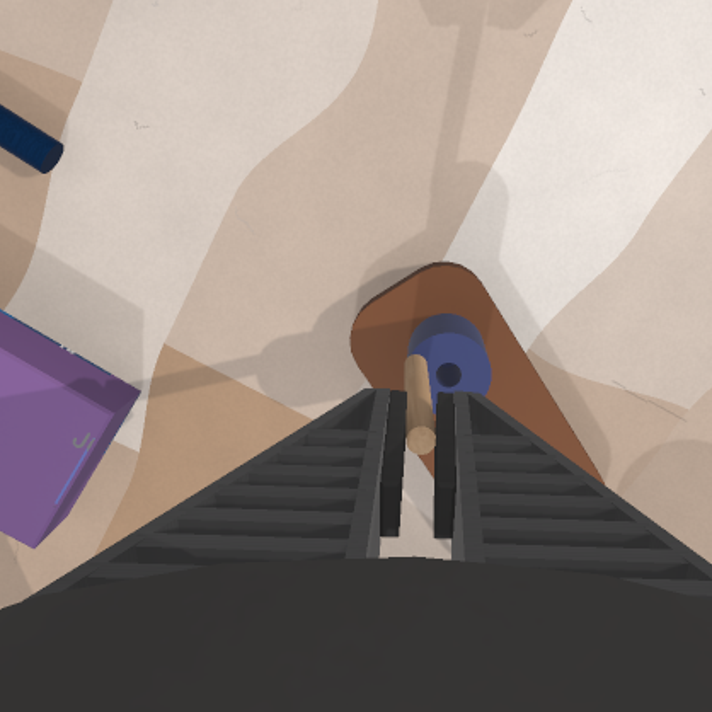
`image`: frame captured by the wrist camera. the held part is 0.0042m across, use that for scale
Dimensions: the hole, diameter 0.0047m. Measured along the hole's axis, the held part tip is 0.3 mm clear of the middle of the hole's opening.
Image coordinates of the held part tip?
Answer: (415, 365)

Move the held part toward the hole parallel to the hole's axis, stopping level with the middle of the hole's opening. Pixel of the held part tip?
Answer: (415, 365)

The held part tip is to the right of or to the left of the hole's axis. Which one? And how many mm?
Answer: 6.1 mm left

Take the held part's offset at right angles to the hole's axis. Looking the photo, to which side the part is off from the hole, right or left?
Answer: Left

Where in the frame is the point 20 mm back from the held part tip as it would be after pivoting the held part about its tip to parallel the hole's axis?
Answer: (413, 396)

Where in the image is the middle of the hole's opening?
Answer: (448, 375)

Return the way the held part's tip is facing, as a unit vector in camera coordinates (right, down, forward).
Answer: [-0.06, -0.27, 0.96]

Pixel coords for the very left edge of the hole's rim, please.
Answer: (435, 375)

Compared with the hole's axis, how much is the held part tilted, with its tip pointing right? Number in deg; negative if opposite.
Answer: -2

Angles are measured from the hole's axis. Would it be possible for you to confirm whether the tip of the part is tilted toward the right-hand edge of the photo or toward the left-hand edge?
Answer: It is tilted toward the left-hand edge.

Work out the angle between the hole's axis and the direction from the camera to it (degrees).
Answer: 15

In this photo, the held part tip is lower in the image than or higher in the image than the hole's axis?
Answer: Higher

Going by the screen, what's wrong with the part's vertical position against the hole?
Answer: It's high

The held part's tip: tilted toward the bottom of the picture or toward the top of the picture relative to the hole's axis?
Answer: Up

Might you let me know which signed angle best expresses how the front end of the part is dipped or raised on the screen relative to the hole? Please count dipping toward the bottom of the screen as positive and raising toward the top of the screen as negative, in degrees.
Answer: -2°

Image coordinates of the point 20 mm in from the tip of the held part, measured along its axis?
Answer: (418, 400)
